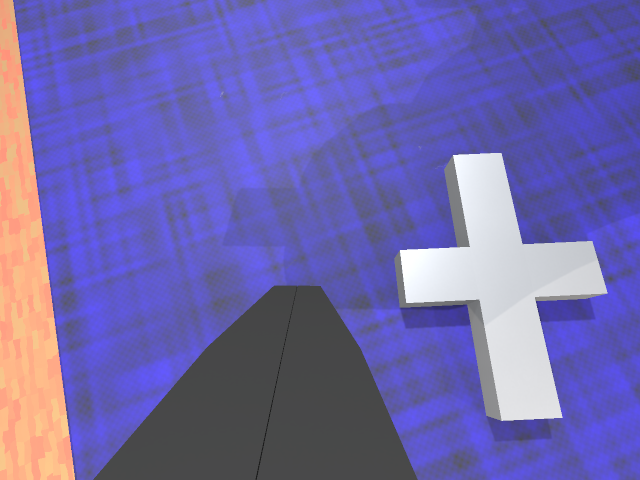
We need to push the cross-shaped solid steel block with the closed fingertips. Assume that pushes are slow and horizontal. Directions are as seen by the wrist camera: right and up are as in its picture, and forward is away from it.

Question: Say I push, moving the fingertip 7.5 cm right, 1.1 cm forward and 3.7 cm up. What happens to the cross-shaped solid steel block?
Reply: It slides, and turns clockwise by about 35° (seen from above).

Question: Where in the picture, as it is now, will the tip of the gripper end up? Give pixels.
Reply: [486, 202]

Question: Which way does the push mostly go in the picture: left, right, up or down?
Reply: right

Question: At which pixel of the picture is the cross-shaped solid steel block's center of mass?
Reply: [494, 274]
